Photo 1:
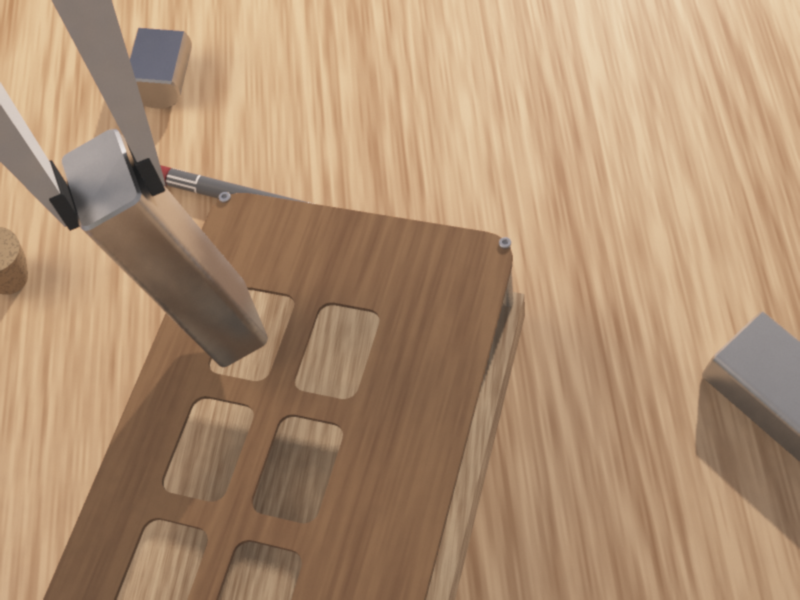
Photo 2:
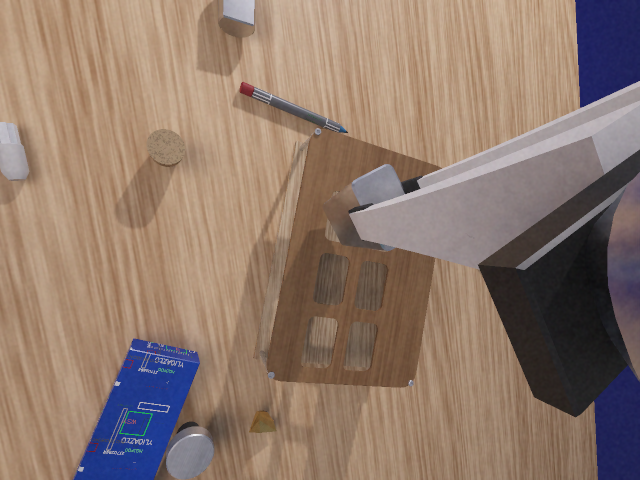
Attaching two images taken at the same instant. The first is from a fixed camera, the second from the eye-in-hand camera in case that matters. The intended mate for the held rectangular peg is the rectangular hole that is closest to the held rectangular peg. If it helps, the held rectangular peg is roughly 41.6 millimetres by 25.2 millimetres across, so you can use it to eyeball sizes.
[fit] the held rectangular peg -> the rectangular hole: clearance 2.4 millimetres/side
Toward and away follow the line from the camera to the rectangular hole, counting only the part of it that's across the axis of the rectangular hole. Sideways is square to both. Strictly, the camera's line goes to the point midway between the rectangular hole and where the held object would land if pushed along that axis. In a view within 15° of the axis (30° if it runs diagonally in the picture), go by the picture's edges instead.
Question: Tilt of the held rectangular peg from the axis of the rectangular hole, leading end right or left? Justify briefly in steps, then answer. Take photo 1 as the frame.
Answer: Leading end at (232, 322)
50 mm back along its center line: (179, 265)
If it were straight, that would be at (202, 263)
The difference has a component of 21.0 px left
At about 2.47 px/mm, that's 21.0 / 2.47 = 8.5 mm
Its tail end leans asin(8.5 / 50) = 10° that way, so its leading end points right
=> Right

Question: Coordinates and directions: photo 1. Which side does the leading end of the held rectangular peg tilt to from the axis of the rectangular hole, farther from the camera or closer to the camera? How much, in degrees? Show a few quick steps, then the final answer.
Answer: Leading end at (232, 322)
50 mm back along its center line: (179, 265)
If it were straight, that would be at (202, 263)
The difference has a component of 9.2 px farther from the camera
At about 1.96 px/mm, that's 9.2 / 1.96 = 4.7 mm
Its tail end leans asin(4.7 / 50) = 5° that way, so its leading end points closer to the camera
=> 5 degrees closer

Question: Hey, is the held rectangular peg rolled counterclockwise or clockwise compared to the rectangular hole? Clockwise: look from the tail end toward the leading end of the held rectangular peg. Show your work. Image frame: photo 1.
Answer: Across its leading end, its midline runs from (210, 335) to (254, 310)
Matched to the rectangular hole, that would run from (210, 320) to (254, 325)
So it's rolled about 39° counterclockwise
=> Counterclockwise
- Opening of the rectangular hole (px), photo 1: (251, 332)
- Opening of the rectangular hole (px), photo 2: (343, 217)
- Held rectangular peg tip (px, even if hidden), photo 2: (344, 219)
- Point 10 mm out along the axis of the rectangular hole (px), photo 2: (347, 216)
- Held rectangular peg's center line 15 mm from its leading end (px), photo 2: (347, 218)
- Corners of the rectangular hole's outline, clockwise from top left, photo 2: (332, 189), (361, 197), (353, 245), (323, 239)
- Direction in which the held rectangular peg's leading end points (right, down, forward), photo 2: [-0.13, -0.01, 0.99]
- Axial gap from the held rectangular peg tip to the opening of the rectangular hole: 14.3 mm
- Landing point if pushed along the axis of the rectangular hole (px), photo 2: (338, 220)
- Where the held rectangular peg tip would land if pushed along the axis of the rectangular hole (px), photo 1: (240, 338)

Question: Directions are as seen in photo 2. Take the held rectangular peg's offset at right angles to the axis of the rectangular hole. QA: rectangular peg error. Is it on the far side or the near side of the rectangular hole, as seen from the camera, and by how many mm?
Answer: Near side, 5.5 mm

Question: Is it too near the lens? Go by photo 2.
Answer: Yes
